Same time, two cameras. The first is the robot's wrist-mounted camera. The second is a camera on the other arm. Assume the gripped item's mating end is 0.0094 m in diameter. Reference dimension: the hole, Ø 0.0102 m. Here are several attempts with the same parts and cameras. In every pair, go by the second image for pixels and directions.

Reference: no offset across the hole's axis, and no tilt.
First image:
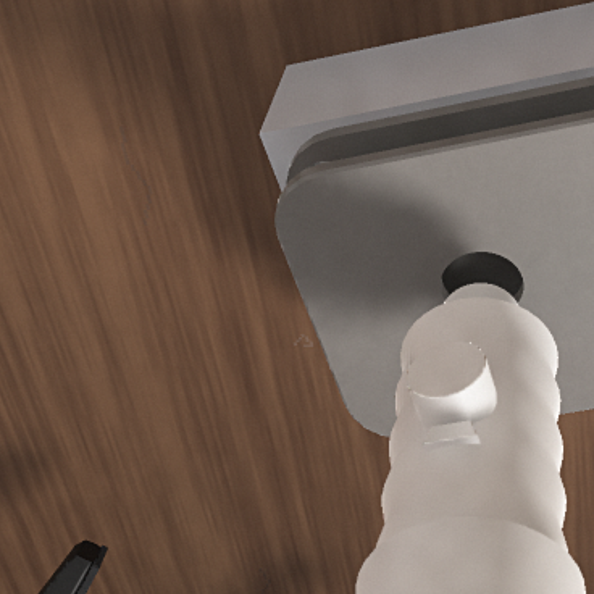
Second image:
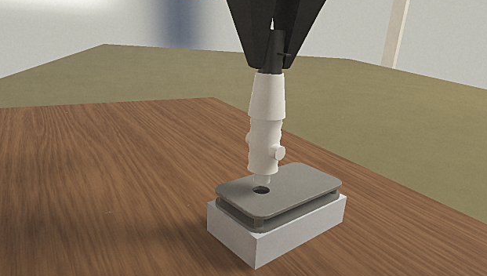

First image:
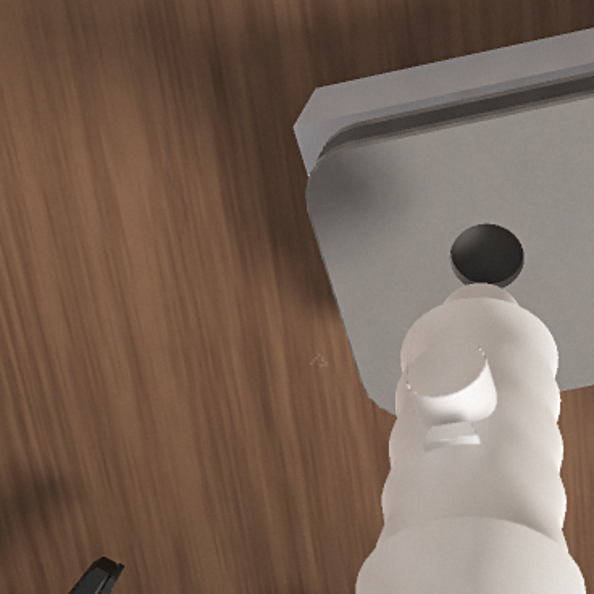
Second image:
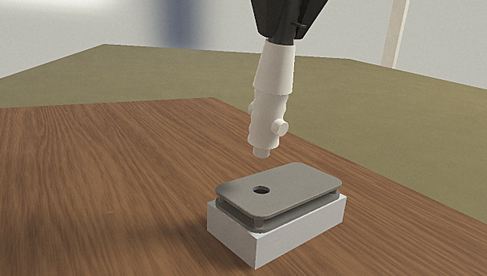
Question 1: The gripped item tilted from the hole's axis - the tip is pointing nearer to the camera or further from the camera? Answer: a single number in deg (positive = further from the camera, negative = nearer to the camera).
9.0
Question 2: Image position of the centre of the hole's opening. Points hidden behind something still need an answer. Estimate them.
[261, 189]

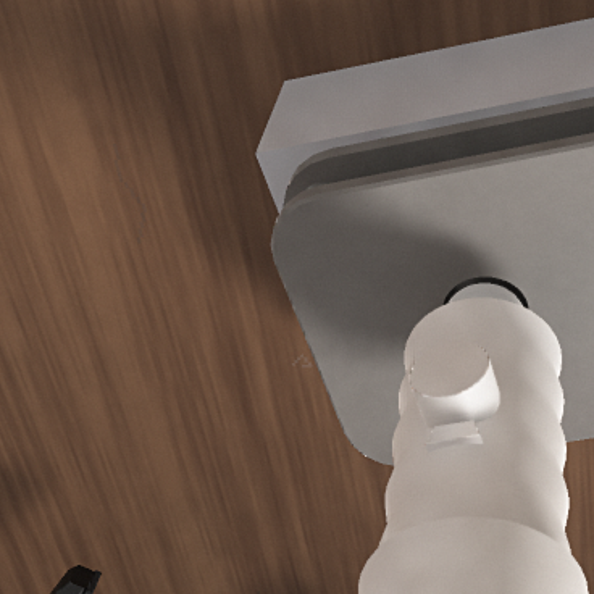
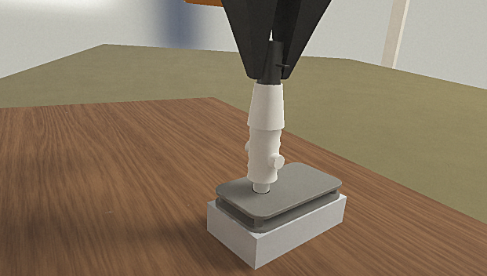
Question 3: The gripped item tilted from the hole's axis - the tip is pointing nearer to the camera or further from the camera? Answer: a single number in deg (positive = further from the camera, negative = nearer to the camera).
0.1
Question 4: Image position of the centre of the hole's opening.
[261, 189]

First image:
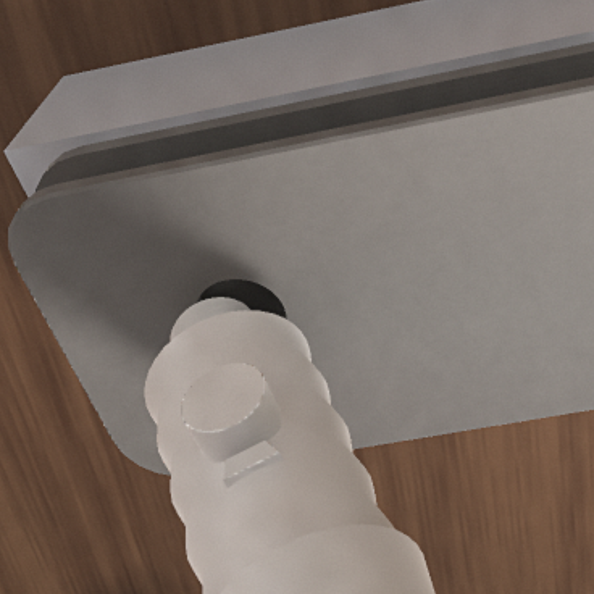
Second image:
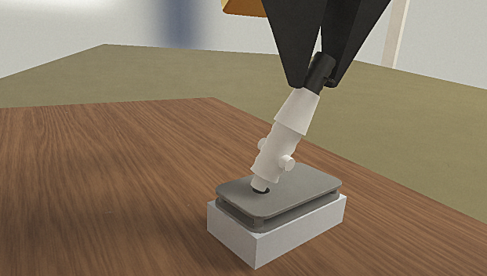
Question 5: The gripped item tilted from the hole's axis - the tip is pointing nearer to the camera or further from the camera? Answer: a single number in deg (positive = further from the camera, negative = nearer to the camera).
-11.5
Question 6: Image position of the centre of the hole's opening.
[261, 189]
